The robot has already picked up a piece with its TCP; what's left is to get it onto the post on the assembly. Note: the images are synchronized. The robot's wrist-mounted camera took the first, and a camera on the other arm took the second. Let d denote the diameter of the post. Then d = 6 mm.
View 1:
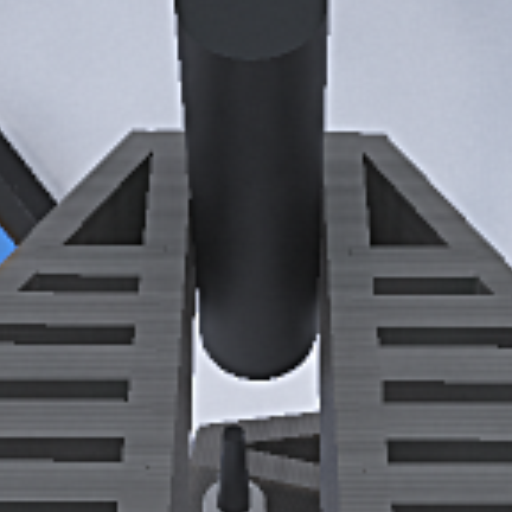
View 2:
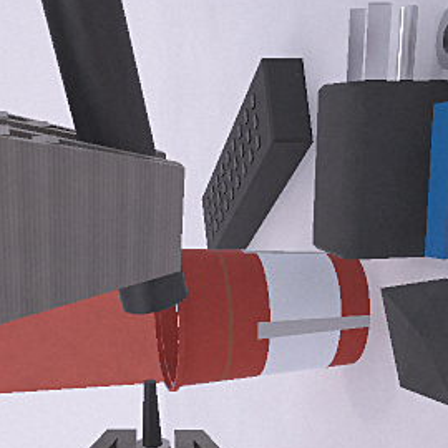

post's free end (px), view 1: (233, 433)
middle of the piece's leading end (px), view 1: (258, 329)
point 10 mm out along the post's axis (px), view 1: (233, 357)
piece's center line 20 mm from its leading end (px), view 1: (255, 191)
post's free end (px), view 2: (149, 381)
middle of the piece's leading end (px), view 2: (155, 302)
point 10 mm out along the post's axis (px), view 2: (146, 314)
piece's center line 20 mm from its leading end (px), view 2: (119, 154)
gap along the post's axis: 12.2 mm
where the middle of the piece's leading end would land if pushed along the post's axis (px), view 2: (158, 385)
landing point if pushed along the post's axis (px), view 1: (257, 423)
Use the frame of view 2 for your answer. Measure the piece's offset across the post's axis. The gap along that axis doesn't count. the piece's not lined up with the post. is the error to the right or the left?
to the right
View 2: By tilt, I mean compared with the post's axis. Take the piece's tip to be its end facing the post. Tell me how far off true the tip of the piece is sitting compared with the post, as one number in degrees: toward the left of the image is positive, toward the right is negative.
-11°
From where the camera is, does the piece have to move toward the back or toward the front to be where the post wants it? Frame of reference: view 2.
back
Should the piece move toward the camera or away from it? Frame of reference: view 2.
away
